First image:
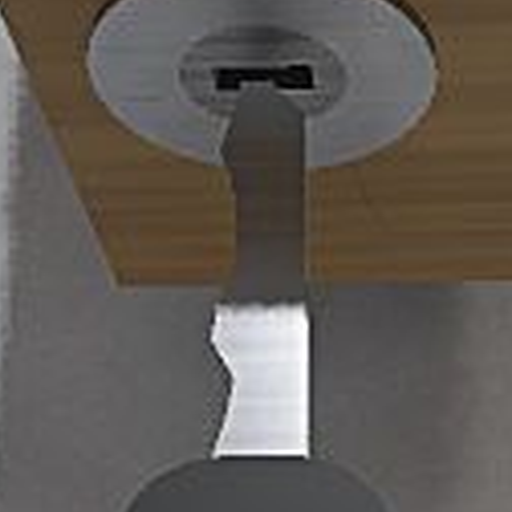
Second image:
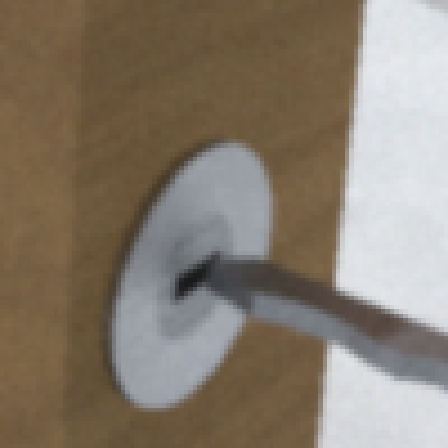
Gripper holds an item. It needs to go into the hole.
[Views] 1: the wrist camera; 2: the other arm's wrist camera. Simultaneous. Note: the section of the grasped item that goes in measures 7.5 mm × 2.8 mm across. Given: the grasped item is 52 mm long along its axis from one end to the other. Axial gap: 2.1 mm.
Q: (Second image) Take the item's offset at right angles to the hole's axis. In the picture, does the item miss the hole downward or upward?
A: It misses upward in the picture.

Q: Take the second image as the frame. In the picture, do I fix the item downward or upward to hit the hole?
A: Fix it downward in the picture.

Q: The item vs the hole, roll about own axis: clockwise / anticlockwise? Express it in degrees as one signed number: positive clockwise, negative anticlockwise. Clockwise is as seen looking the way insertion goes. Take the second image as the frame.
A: 2.1

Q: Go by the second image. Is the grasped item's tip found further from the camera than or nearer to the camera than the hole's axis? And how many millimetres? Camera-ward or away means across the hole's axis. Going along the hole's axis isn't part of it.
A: Nearer, 1.0 mm

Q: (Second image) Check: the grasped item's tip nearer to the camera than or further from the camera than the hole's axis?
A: Nearer

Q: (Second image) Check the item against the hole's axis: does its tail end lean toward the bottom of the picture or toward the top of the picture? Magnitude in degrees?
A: Down, 0.6°

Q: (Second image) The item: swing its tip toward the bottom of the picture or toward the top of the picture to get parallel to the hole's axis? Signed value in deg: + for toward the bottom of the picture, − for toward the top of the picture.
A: 0.6

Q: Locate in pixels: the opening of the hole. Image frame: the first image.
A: (263, 78)

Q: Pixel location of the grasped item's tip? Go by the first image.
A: (257, 90)

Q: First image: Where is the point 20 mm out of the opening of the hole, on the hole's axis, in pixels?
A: (254, 299)

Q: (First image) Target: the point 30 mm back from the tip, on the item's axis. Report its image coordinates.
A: (256, 444)

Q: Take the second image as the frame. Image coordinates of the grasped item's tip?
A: (213, 273)

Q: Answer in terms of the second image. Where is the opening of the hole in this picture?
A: (195, 277)

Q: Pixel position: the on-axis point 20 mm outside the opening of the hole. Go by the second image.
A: (371, 346)

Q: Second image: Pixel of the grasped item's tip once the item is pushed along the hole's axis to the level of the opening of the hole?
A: (195, 266)

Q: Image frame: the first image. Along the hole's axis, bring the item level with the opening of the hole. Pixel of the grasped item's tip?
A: (258, 67)

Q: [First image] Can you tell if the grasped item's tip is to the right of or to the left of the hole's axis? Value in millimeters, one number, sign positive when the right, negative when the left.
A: -0.5
